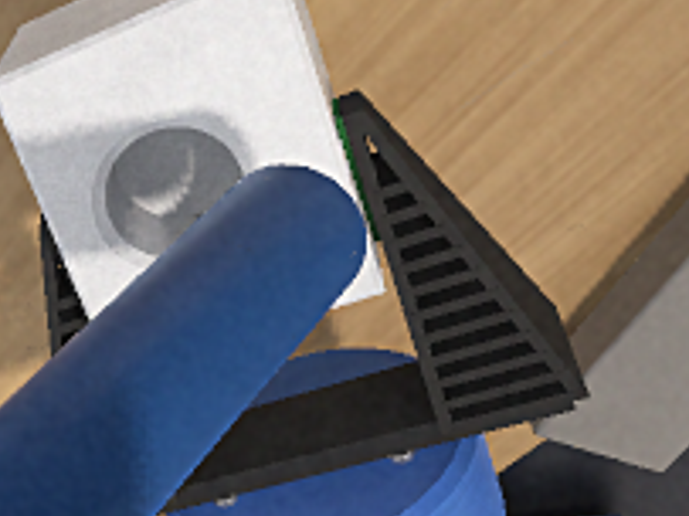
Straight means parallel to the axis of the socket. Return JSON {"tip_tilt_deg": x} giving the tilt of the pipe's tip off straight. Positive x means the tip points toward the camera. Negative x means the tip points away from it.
{"tip_tilt_deg": 5.5}
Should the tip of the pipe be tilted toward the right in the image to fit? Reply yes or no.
no
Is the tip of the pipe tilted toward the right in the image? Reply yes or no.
yes
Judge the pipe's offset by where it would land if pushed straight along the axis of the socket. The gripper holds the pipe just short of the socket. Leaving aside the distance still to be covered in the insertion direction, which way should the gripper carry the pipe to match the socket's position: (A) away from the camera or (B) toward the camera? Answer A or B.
A
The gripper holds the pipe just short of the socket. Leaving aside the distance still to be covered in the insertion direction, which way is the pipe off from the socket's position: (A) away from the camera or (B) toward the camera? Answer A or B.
B
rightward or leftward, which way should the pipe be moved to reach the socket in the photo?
leftward
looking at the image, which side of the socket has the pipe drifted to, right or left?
right
